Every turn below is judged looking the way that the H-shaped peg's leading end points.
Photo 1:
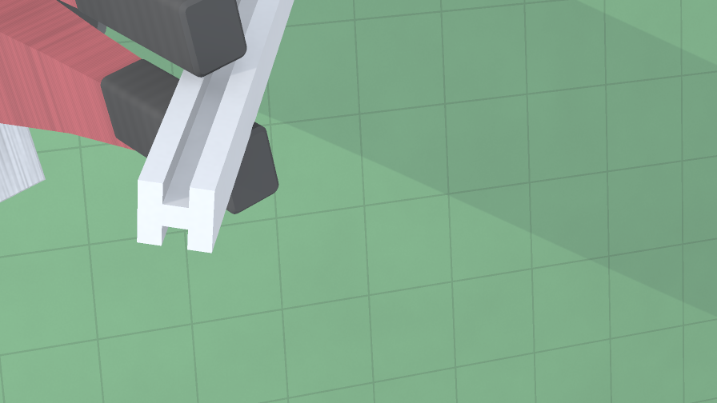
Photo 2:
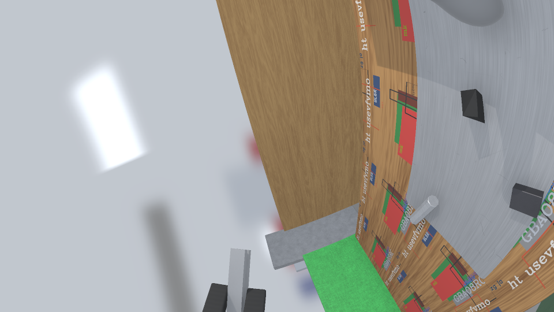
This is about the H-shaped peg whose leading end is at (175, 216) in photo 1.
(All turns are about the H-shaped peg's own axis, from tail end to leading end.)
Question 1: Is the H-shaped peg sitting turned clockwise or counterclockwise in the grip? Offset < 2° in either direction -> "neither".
counterclockwise

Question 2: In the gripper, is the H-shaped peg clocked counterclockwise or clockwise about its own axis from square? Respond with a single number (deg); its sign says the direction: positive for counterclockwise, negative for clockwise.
15
